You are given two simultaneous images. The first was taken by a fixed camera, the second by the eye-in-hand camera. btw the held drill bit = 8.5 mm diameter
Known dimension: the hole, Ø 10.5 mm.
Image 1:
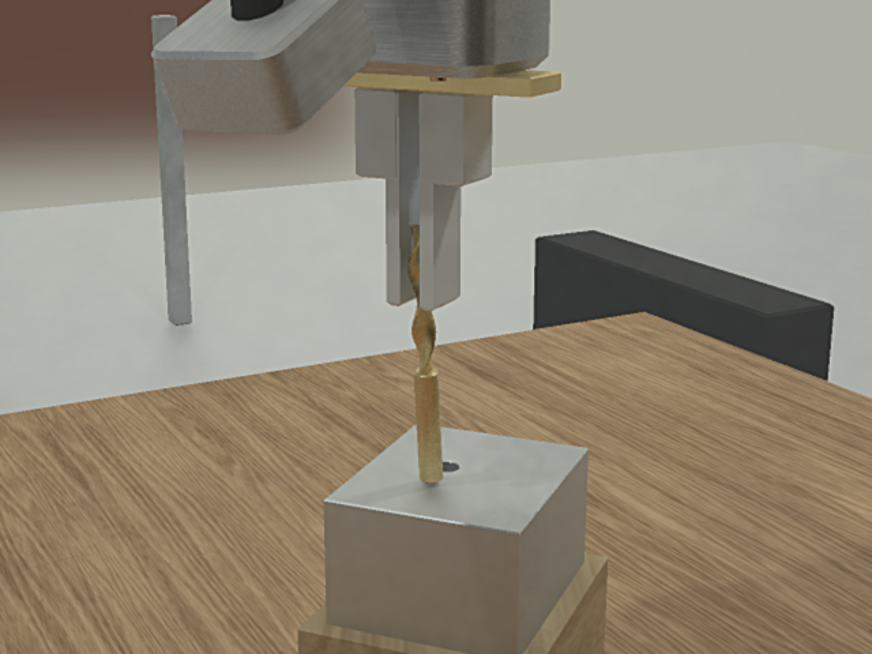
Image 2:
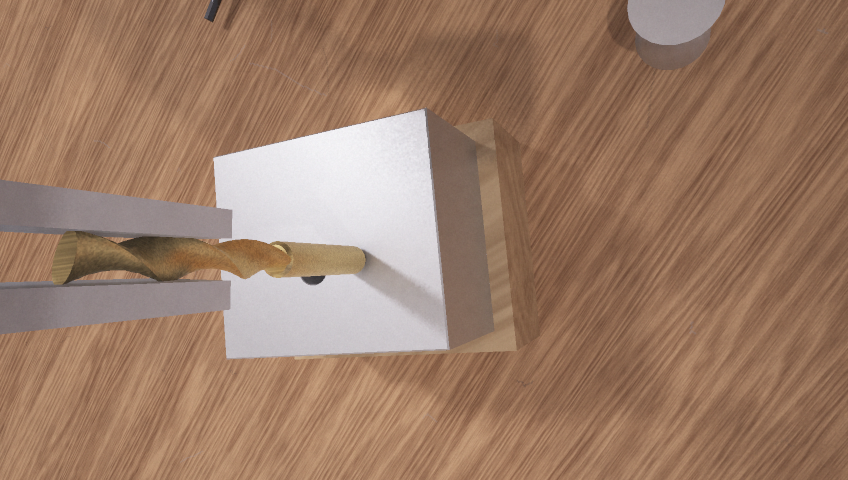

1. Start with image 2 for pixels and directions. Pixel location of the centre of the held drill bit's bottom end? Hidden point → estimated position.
(353, 260)

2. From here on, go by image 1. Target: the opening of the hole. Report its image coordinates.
(445, 466)

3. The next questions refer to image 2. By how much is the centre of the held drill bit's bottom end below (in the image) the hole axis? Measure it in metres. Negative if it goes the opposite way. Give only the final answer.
-0.0026

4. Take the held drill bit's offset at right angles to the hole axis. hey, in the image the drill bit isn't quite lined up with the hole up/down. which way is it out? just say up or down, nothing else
up

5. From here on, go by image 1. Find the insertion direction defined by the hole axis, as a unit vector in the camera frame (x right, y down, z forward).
[0.00, 0.96, 0.28]

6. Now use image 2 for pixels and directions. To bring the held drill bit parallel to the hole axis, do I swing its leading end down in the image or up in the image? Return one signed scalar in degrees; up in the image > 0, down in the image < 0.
0

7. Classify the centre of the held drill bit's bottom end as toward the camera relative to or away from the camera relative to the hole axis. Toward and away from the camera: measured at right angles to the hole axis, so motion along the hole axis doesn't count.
toward

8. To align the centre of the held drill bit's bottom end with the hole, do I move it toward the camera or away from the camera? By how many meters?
away, 0.0158 m

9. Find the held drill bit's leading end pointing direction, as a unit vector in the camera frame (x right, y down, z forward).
[0.30, 0.03, 0.95]

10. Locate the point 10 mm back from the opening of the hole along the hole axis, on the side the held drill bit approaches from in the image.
(293, 268)

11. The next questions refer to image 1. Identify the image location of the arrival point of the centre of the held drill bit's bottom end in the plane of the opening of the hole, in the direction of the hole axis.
(431, 482)

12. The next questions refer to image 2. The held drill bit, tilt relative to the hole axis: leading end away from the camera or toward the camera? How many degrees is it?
away, 5°

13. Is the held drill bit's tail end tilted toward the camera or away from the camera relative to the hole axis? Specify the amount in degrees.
toward, 5°

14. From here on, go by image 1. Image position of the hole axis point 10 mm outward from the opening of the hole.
(445, 440)

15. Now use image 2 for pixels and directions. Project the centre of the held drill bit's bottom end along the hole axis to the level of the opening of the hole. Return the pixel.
(355, 260)

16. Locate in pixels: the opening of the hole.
(312, 268)

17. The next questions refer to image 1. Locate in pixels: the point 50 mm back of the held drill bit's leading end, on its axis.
(424, 348)

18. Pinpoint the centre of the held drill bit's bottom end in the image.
(431, 479)

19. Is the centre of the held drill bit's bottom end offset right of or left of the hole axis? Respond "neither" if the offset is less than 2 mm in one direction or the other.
left

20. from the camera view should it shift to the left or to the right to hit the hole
to the right
